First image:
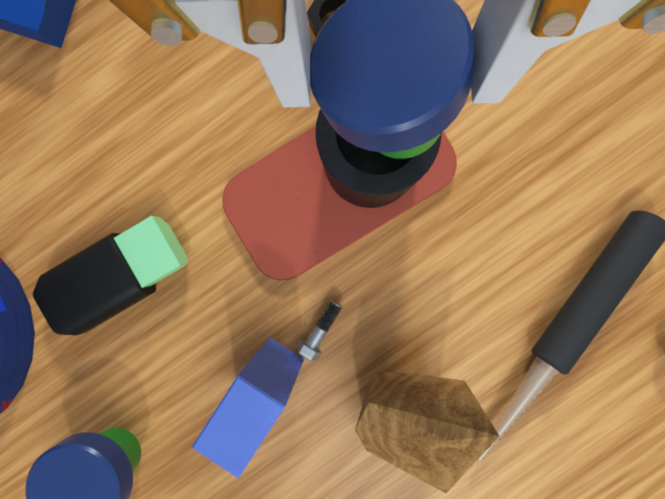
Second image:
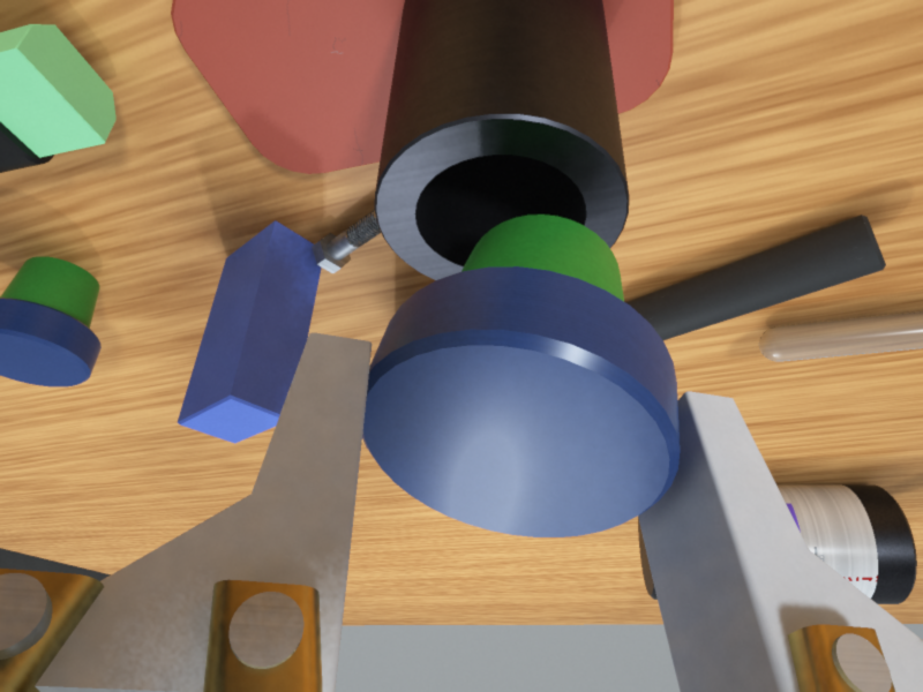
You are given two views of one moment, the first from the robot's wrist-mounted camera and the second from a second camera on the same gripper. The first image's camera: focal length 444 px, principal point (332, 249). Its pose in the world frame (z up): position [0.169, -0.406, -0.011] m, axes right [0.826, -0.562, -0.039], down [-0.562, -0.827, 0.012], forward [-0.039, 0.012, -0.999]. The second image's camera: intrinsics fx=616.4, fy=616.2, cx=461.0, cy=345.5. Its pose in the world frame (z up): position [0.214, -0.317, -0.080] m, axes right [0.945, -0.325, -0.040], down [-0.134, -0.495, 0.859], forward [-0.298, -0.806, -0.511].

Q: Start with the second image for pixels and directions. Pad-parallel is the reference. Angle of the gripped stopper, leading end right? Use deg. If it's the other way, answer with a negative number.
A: 14
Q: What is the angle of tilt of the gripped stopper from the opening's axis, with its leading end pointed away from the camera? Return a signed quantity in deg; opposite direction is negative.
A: 15
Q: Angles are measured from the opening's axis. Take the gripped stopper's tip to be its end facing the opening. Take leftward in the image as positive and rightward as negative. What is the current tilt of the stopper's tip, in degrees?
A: -9°
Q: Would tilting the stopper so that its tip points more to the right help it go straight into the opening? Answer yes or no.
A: no
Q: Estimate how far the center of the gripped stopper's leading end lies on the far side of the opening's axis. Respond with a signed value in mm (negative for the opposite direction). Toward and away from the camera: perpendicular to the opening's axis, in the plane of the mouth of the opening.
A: 1.9
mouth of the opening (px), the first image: (378, 131)
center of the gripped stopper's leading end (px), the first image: (403, 121)
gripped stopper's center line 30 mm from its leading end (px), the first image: (386, 55)
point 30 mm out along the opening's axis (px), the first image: (386, 98)
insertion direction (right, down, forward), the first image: [0.04, -0.01, 1.00]
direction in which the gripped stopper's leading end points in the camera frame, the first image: [0.27, 0.18, 0.95]
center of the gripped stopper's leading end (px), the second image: (542, 280)
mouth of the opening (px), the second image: (500, 220)
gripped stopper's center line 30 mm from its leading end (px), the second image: (509, 451)
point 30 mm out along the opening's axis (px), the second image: (498, 404)
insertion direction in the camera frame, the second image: [0.04, -0.86, 0.51]
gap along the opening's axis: 9.8 mm
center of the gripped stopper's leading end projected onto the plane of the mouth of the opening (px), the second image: (540, 227)
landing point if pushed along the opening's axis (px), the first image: (399, 130)
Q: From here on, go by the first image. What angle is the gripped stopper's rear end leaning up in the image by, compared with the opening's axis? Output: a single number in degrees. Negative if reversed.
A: 11
